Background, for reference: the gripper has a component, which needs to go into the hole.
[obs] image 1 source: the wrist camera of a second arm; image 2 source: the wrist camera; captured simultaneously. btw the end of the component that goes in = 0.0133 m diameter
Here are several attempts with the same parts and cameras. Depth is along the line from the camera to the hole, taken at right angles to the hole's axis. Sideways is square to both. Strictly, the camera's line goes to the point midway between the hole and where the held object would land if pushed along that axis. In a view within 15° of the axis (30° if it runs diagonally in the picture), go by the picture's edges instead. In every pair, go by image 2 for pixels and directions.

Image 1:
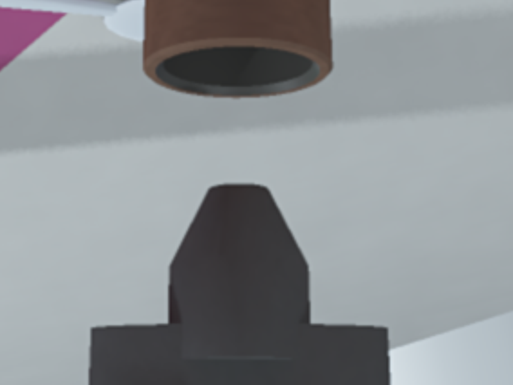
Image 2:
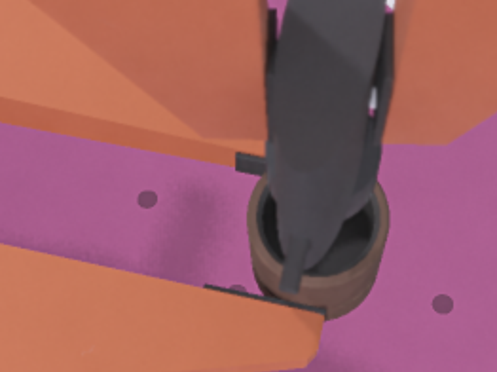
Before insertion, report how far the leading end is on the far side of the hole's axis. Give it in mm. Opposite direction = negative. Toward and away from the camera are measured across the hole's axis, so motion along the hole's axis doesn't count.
0
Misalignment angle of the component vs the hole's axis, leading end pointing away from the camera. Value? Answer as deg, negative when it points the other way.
0.0
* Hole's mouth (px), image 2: (318, 216)
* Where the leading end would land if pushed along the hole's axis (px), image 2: (318, 216)

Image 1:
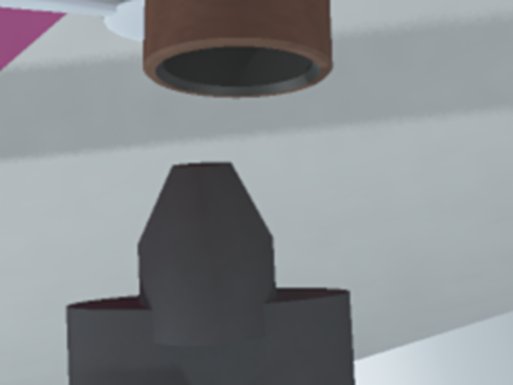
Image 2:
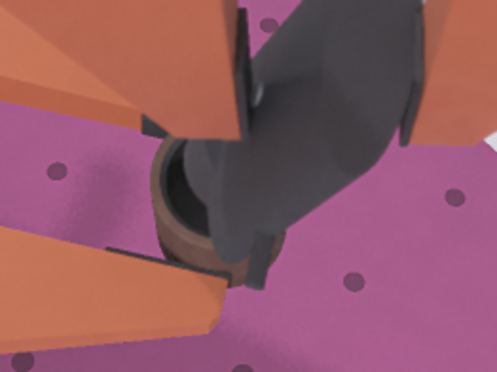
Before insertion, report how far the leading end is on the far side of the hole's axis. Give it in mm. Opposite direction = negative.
-4
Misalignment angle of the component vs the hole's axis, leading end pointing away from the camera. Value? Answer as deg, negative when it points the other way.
0.5
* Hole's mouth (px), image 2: (223, 178)
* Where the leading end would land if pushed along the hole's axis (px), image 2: (218, 204)

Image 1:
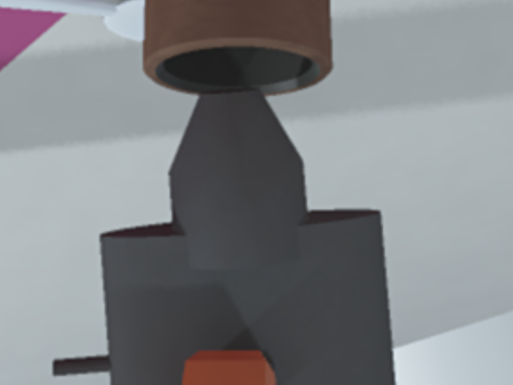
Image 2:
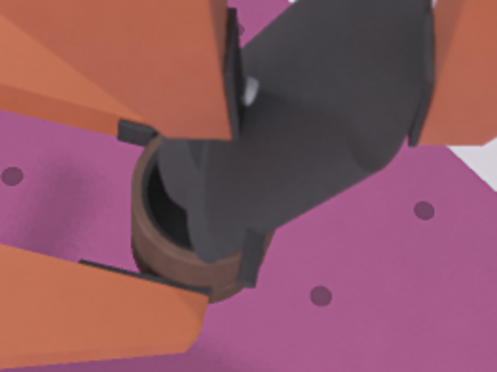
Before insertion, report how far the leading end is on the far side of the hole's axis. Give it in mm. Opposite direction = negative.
-1
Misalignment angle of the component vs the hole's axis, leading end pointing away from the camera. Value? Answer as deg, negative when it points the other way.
-3.3
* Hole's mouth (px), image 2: (208, 189)
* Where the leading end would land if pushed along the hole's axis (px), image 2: (185, 190)

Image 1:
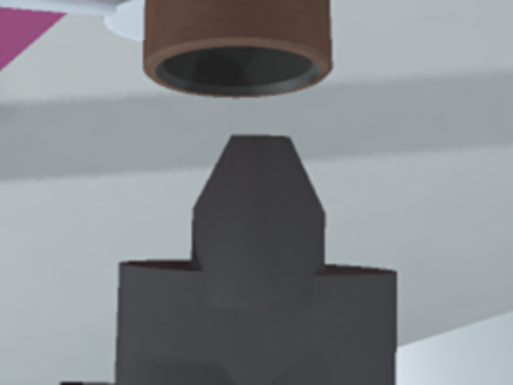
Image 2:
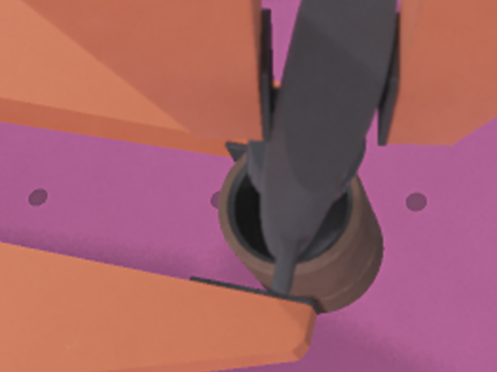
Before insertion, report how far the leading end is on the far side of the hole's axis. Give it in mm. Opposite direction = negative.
1
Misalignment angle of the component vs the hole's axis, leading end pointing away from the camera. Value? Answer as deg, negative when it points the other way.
12.2
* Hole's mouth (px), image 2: (289, 202)
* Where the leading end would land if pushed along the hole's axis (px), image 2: (304, 187)

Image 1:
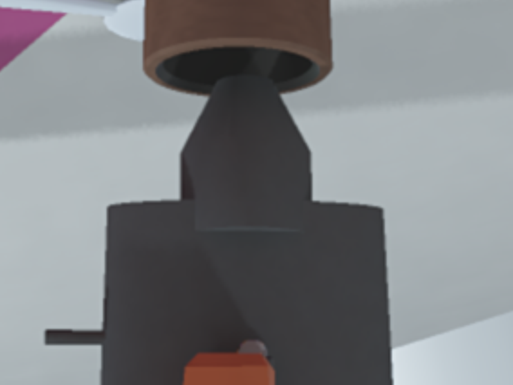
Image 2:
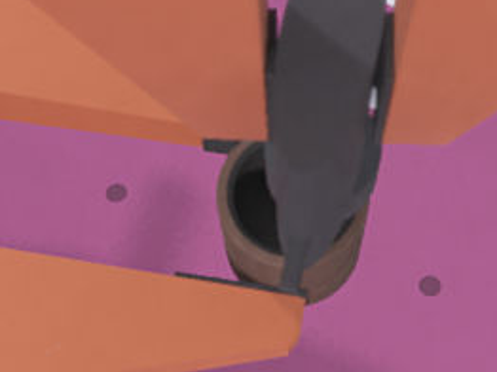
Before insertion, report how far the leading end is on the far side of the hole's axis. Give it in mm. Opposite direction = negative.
0
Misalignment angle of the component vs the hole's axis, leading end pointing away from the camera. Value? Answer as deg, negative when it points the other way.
0.0
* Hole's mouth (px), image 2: (293, 192)
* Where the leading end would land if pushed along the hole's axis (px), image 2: (320, 189)

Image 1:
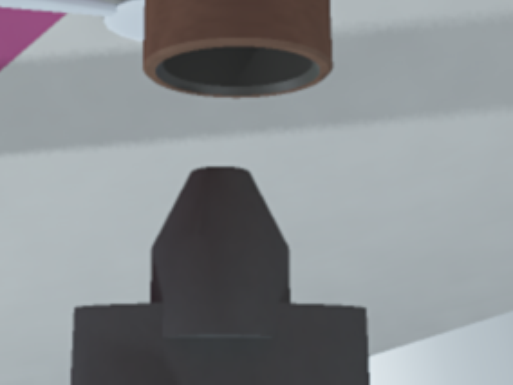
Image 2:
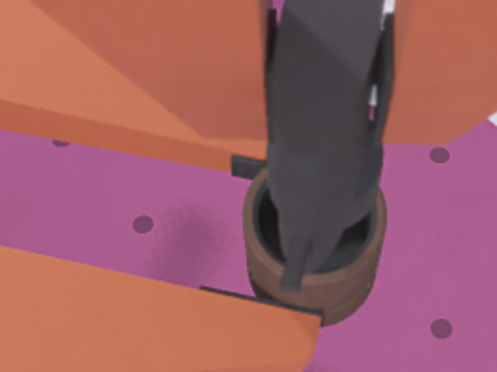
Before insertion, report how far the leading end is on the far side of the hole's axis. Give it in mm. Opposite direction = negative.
-2
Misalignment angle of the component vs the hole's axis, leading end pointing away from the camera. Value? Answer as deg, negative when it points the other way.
0.0
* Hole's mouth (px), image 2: (314, 213)
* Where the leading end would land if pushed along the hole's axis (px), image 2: (320, 227)
